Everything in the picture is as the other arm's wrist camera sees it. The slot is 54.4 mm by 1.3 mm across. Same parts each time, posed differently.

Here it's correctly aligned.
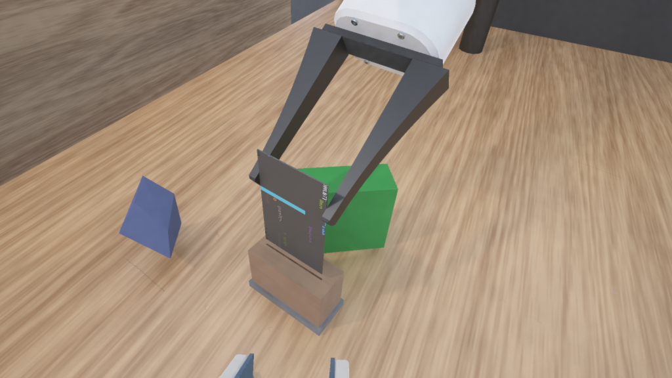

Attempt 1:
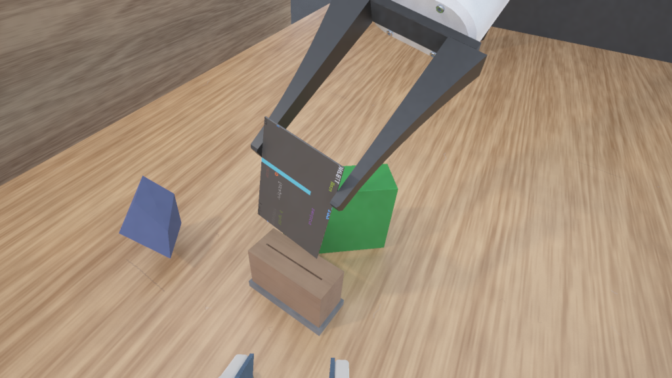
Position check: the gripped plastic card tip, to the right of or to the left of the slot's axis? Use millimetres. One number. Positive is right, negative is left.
-4.1
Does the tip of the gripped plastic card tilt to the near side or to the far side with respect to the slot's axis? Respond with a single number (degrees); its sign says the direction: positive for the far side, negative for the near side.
5
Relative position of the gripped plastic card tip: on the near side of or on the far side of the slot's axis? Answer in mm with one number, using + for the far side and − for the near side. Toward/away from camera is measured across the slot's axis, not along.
-2.5
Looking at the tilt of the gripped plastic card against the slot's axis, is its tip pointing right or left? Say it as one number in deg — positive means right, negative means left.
-7
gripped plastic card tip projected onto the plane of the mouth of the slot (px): (287, 264)
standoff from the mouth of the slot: 33.3 mm
